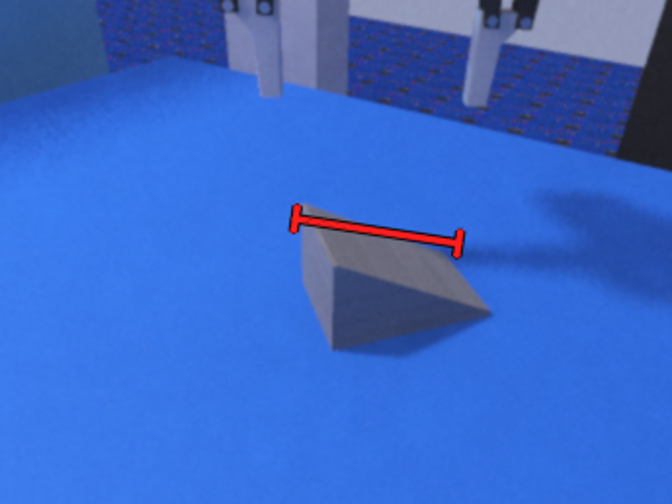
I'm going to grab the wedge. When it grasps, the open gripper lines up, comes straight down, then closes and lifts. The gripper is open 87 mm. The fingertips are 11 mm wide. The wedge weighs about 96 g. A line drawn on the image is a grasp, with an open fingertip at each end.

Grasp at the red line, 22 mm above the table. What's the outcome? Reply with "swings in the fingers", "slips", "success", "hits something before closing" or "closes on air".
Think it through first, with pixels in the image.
Open fingertips: [295, 218] and [458, 243]
Way in: clear.
The fingers overlap it by 5 mm from their tips.
They meet a corner or a slope.
That's too steep for friction to hold.
Answer: slips
